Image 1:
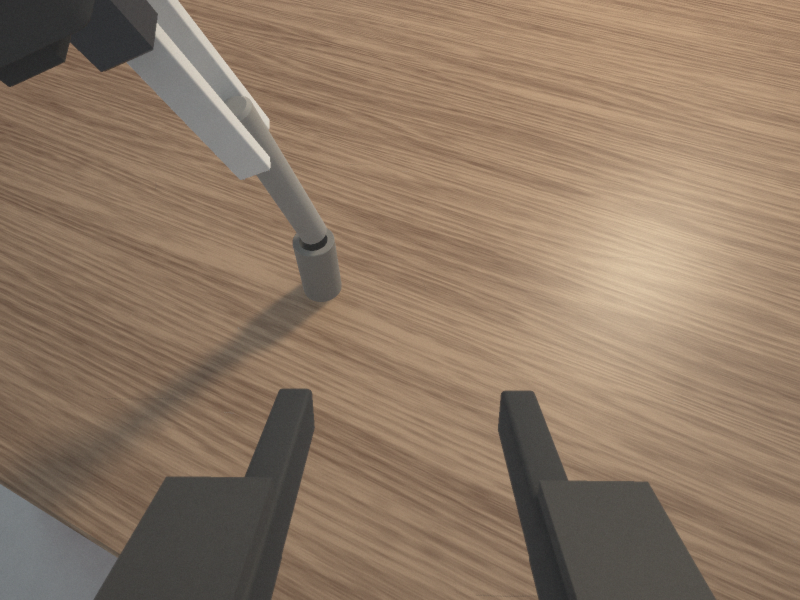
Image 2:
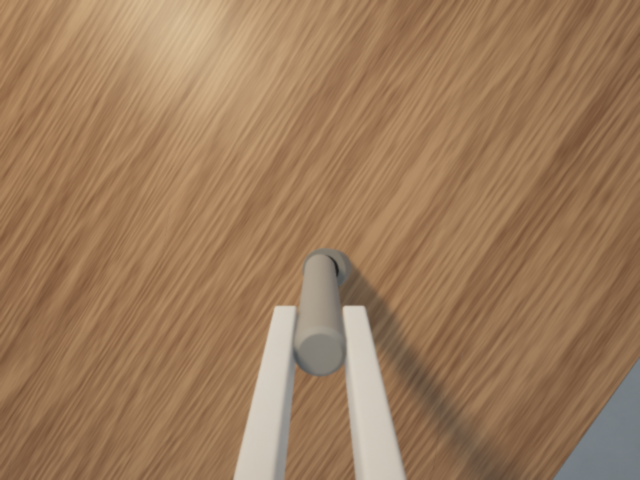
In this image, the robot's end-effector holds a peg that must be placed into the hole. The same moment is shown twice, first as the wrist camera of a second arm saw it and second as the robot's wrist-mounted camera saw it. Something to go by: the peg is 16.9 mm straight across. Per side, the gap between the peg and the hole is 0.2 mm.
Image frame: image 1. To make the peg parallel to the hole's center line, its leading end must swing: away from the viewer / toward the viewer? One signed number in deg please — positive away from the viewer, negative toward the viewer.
-7
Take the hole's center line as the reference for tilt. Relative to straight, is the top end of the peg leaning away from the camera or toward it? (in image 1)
It leans 7 degrees toward the camera.
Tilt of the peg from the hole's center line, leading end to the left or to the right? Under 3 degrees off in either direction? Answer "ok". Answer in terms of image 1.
right
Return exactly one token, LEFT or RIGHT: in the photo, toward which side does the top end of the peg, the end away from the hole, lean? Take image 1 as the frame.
LEFT
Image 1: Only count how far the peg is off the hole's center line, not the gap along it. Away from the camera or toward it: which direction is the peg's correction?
Toward the camera.
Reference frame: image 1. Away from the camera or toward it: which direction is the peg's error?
Away from the camera.
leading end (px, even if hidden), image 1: [314, 233]
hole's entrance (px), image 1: [313, 240]
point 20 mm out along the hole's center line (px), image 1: [308, 216]
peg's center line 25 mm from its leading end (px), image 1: [298, 209]
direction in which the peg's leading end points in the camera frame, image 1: [0.21, 0.44, 0.87]
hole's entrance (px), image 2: [323, 270]
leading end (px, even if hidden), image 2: [320, 268]
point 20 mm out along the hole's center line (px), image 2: [318, 271]
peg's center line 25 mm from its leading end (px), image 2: [320, 281]
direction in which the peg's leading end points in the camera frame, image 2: [0.00, -0.18, 0.98]
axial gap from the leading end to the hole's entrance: 4 mm
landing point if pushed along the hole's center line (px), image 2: [320, 268]
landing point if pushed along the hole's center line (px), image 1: [315, 238]
